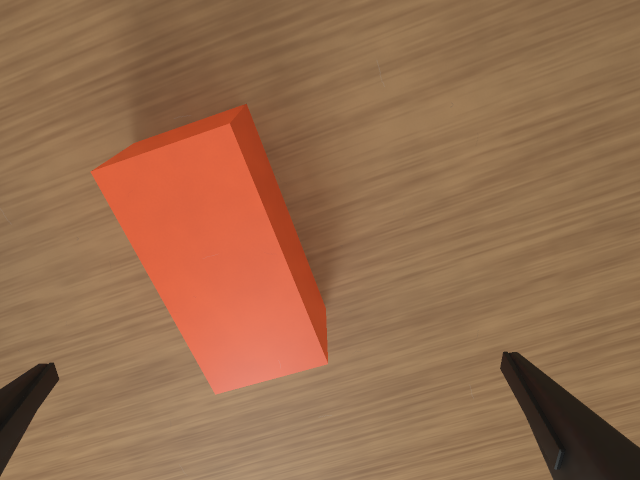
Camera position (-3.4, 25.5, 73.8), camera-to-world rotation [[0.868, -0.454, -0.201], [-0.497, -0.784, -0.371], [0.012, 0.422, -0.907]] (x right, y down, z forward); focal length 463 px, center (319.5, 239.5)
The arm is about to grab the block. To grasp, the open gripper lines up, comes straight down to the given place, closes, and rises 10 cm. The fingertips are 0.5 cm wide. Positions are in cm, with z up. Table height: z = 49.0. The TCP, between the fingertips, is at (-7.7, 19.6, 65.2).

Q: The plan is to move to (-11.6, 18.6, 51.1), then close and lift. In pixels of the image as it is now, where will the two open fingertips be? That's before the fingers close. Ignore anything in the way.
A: (148, 233) and (342, 229)

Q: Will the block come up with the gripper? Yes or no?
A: Yes

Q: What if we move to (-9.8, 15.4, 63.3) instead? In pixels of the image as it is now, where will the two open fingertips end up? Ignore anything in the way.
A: (131, 448) and (462, 440)

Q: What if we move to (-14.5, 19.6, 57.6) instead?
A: (24, 312) and (277, 306)

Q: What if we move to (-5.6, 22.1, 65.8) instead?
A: (28, 261) and (570, 248)
